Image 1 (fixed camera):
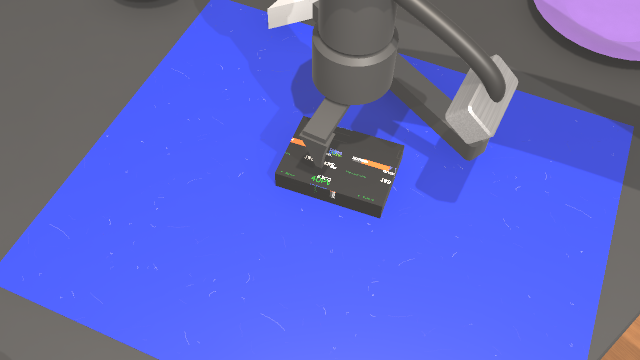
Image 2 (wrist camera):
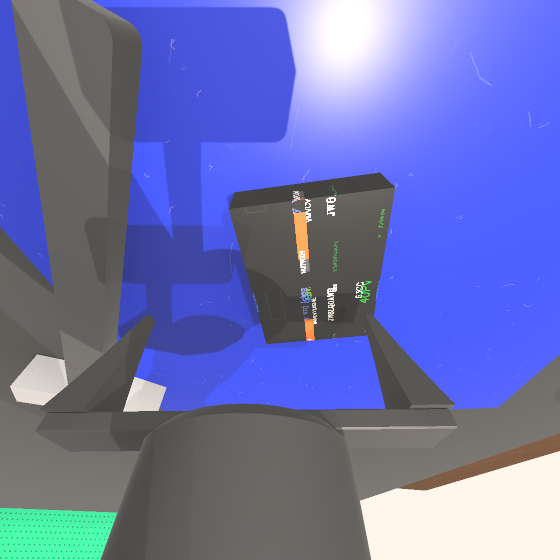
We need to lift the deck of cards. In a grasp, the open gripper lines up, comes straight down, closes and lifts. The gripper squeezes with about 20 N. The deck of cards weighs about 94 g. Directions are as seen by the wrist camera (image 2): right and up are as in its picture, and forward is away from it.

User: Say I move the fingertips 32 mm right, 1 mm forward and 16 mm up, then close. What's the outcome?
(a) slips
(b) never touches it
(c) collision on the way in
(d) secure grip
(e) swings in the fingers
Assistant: b
